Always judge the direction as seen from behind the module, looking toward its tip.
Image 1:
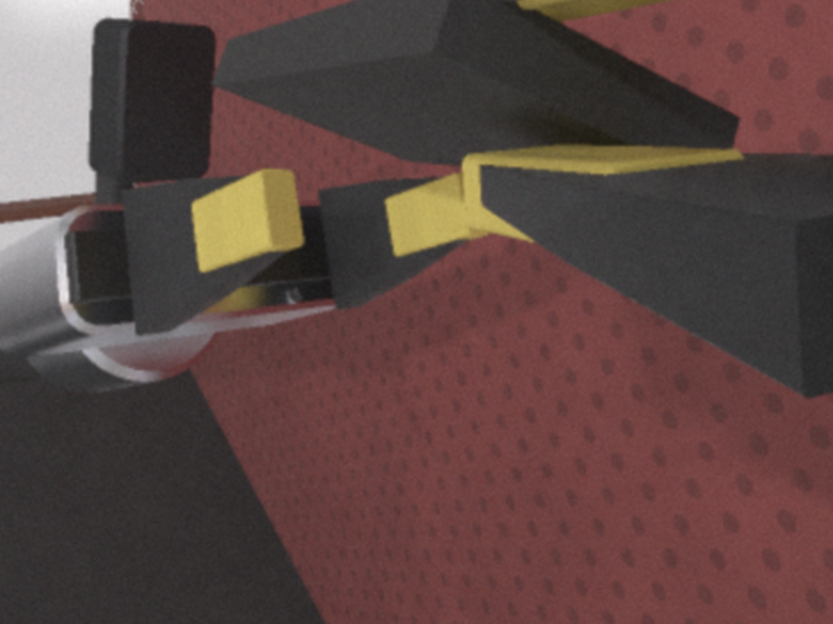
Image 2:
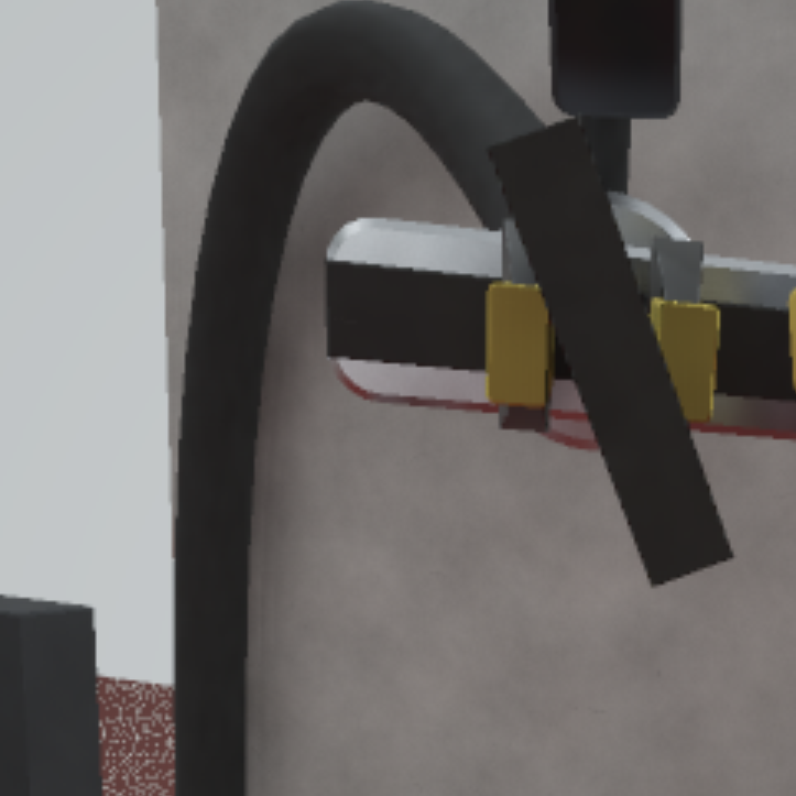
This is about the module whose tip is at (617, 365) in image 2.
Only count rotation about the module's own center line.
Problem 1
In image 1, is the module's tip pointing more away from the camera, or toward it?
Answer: away

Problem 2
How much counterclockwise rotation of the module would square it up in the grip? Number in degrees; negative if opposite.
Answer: 24

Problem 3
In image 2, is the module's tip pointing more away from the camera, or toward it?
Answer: toward

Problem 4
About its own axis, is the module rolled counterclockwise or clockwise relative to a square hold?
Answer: clockwise
